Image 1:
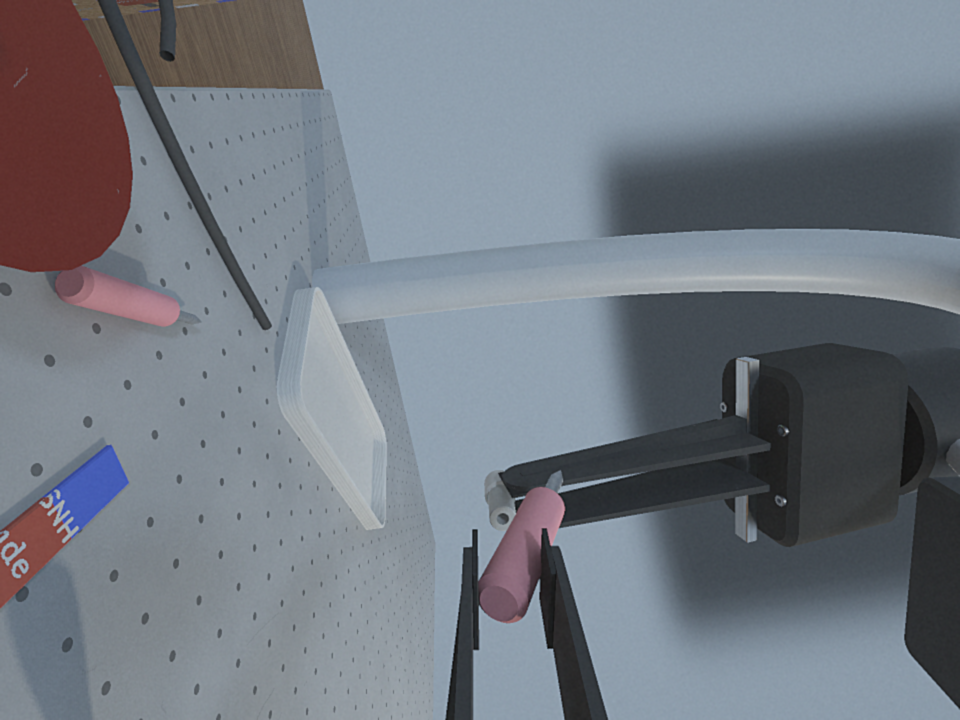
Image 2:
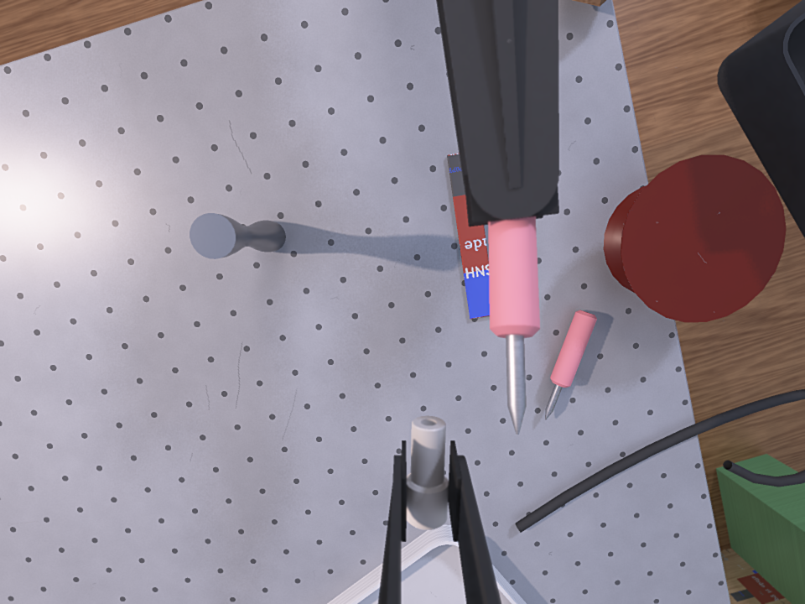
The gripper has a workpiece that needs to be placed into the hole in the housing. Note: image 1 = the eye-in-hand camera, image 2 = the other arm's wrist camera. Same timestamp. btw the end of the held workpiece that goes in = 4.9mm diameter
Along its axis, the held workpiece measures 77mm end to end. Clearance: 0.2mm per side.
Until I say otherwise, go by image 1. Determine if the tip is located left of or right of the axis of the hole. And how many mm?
Right, 27 mm
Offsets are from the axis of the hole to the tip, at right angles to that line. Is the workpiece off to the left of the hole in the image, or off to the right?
It's off to the right.
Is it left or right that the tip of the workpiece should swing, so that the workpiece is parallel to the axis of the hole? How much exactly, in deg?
Left, 20°
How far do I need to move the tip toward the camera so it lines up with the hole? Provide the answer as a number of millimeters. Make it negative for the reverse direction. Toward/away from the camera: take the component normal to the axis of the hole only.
-18
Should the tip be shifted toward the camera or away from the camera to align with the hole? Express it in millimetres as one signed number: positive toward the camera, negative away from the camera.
-18
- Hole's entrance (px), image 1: (502, 518)
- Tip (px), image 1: (560, 471)
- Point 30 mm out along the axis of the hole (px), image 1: (507, 562)
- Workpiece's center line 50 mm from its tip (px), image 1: (527, 541)
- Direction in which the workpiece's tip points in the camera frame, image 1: [0.34, -0.20, 0.92]
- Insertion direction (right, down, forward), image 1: [-0.01, -0.19, 0.98]
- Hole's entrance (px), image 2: (428, 422)
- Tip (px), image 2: (517, 434)
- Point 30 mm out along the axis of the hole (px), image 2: (431, 331)
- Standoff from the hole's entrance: 8 mm
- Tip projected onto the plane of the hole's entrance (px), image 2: (515, 461)
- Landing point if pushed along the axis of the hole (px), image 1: (556, 463)
